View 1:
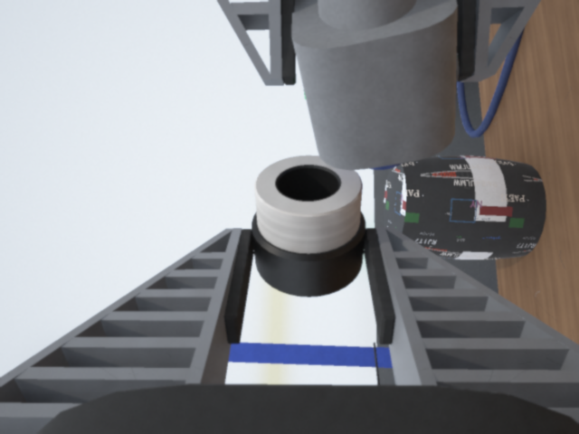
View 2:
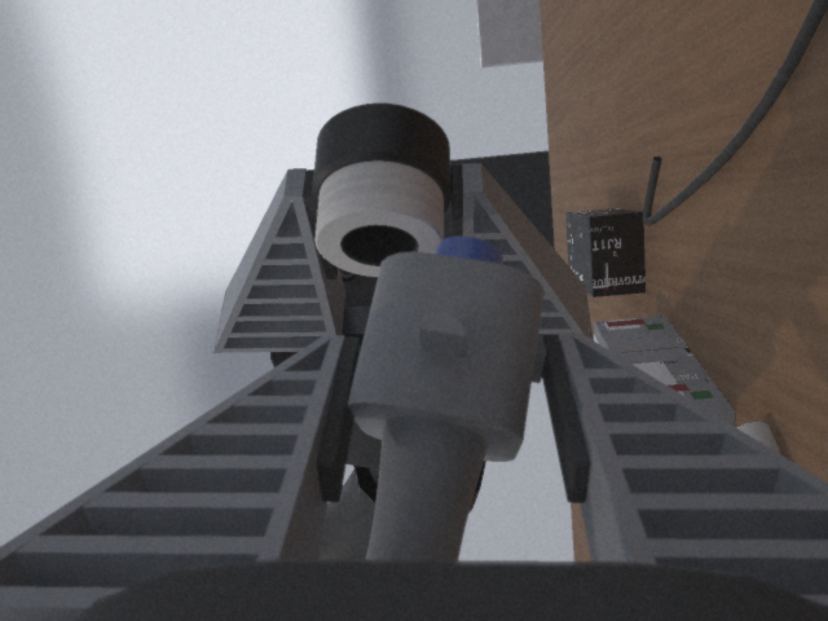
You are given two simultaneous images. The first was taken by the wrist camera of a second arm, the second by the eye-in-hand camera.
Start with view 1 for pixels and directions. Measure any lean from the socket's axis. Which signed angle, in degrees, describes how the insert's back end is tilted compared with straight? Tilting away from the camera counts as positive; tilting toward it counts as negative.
-5.9°

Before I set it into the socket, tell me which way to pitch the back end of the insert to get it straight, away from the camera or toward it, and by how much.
Away from the camera by 5.9°

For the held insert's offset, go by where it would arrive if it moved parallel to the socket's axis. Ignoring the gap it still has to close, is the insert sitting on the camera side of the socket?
No

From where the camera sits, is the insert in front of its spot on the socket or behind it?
behind

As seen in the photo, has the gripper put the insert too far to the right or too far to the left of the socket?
It has put it too far to the right.

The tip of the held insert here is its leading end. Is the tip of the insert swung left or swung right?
It's swung right.

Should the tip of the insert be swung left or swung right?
It should be swung left.
